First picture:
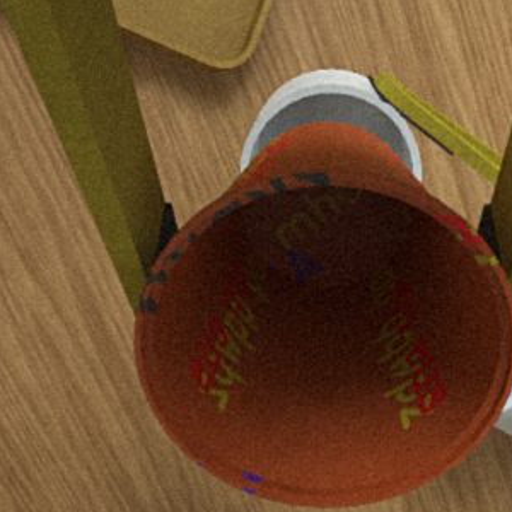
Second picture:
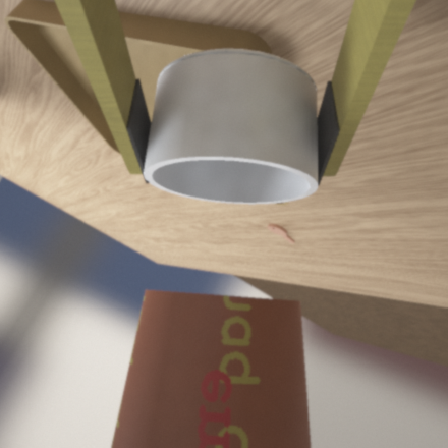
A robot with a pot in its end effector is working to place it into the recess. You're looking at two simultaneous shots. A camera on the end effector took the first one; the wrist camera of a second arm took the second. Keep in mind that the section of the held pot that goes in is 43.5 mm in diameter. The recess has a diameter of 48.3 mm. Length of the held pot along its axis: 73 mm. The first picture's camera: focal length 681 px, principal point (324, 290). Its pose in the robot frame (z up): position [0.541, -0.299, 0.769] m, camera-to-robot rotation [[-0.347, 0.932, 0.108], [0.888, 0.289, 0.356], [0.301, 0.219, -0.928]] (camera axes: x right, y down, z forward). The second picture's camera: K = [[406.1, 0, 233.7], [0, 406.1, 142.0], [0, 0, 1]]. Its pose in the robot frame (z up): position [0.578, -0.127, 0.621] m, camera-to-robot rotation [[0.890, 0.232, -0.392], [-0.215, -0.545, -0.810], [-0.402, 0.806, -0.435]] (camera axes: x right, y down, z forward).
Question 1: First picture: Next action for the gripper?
It's lined up and straight, so guide it straight in.
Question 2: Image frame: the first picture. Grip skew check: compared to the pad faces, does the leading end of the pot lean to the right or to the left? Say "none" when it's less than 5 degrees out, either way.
none
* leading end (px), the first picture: (326, 209)
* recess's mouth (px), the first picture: (330, 177)
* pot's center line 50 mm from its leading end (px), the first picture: (326, 295)
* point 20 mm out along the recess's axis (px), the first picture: (330, 197)
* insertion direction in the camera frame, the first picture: [0.01, -0.42, 0.91]
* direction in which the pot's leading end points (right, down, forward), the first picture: [0.00, -0.42, 0.91]
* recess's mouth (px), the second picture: (230, 184)
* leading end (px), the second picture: (223, 295)
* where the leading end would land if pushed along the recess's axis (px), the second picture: (230, 185)
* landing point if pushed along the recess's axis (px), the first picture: (327, 175)
